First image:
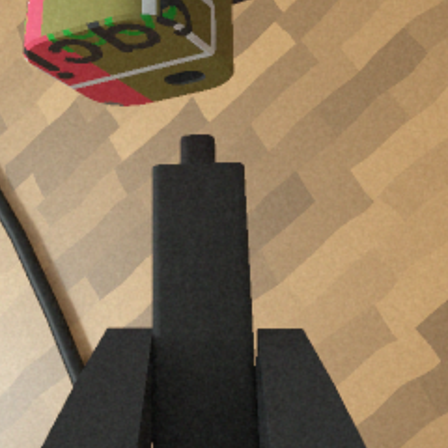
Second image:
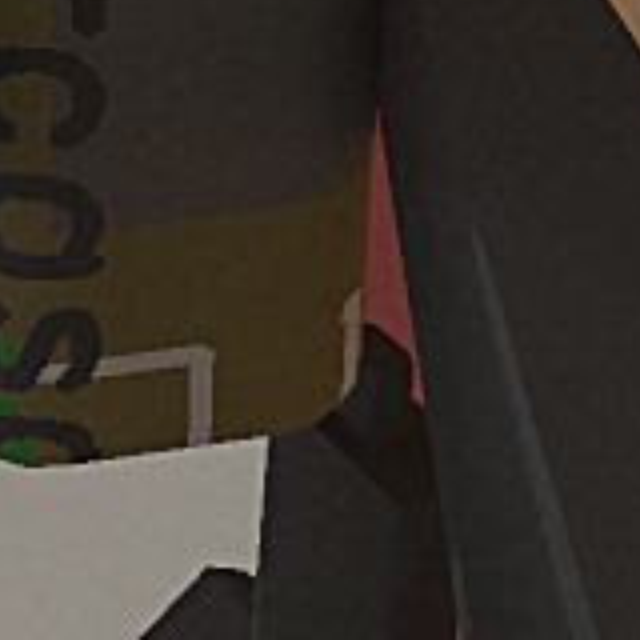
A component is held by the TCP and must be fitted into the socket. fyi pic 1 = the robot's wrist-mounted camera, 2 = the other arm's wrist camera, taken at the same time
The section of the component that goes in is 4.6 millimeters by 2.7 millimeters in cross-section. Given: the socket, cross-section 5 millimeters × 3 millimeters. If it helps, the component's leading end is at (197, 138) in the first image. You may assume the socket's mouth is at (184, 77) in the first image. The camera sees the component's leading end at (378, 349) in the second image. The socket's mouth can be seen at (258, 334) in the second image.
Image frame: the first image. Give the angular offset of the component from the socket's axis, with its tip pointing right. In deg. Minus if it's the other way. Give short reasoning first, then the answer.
Tip at (197, 138)
30 mm back along its center line: (204, 378)
If it were straight, that would be at (198, 381)
The difference has a component of 5.5 px right
At about 8.64 px/mm, that's 5.5 / 8.64 = 0.6 mm
Its tail end leans asin(0.6 / 30) = 1° that way, so its tip points left
=> -1

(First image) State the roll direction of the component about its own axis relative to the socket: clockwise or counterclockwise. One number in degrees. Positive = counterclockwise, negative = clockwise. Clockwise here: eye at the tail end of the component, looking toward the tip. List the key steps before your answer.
Across its tip, its midline runs from (180, 139) to (214, 138)
Matched to the socket, that would run from (182, 142) to (212, 134)
So it's rolled about 29° clockwise
=> -29

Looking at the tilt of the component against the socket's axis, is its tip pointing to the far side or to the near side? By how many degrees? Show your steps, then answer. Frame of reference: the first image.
Tip at (197, 138)
30 mm back along its center line: (204, 378)
If it were straight, that would be at (198, 381)
The difference has a component of 2.0 px to the near side
At about 1.01 px/mm, that's 2.0 / 1.01 = 2.0 mm
Its tail end leans asin(2.0 / 30) = 4° that way, so its tip points to the far side
=> 4° to the far side

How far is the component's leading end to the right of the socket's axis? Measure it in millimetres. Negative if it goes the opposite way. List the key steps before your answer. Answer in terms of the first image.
Tip at (197, 138), socket at (184, 77)
Gap along the axis ≈ 5.1 mm
Pushed straight in, it lands at (197, 102)
Its miss has a component of 12.4 px right
Scale that way ≈ 7.7 px/mm
Offset = 12.4 / 7.7 = 1.6 mm
=> 1.6

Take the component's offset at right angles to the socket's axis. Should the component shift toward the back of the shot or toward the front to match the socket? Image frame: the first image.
Toward the front

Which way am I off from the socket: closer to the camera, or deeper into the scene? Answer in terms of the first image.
Deeper into the scene.

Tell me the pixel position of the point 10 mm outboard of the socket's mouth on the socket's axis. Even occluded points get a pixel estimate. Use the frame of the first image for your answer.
(184, 153)

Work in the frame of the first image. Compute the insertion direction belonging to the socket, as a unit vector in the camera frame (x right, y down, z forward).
[-0.01, -0.89, 0.45]

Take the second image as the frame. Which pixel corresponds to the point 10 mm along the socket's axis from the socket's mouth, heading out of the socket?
(252, 476)

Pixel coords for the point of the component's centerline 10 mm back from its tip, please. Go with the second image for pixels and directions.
(364, 493)

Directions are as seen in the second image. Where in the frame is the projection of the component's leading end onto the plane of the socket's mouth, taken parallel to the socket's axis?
(383, 277)
